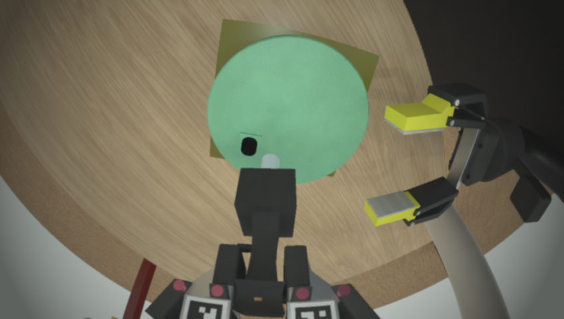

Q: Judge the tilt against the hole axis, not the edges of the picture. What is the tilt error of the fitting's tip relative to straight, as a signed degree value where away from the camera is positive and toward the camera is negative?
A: -10°
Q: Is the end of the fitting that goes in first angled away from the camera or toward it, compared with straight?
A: toward
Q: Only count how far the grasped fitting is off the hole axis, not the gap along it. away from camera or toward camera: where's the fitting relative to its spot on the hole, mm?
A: away from camera, 2.2 mm
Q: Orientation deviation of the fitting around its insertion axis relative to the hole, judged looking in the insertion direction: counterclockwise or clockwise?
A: counterclockwise
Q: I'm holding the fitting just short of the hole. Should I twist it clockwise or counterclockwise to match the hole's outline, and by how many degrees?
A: Clockwise, 12 degrees.
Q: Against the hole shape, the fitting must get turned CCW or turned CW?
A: CW
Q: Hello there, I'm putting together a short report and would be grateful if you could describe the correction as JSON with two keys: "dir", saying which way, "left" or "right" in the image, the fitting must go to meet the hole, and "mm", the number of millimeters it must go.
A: {"dir": "left", "mm": 15.3}
